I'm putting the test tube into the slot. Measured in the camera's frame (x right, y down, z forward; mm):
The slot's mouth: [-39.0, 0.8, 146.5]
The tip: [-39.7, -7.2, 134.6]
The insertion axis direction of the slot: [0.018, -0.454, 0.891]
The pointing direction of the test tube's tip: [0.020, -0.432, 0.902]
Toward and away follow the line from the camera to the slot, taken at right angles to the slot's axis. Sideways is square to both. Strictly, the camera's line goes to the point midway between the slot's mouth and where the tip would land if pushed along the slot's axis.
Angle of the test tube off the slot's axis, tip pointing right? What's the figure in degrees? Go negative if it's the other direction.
+1
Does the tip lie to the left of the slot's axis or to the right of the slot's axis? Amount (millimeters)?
left, 7.6 mm
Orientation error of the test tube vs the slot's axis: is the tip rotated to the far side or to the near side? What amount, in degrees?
far side, 1 deg
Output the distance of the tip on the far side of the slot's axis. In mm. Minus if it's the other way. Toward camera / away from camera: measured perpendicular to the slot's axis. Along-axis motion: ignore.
-10.0
